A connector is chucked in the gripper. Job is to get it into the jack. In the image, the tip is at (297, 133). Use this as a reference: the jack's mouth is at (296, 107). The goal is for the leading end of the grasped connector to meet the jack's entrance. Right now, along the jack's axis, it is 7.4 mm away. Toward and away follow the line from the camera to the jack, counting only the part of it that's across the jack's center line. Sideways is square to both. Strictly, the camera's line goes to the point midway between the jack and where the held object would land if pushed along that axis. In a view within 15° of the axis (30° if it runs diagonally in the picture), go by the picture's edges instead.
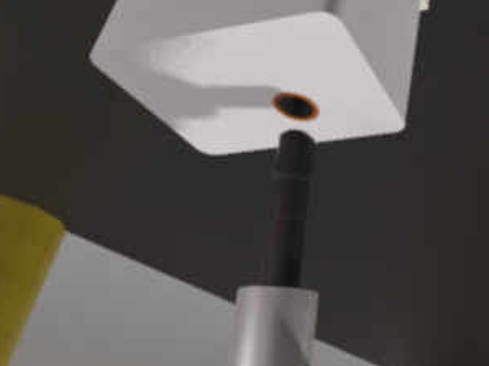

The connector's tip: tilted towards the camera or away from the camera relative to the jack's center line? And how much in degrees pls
12° towards
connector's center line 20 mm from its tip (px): (285, 236)
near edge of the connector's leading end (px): (299, 129)
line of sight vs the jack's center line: 54°
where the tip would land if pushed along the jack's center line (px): (305, 103)
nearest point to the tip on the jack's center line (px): (288, 137)
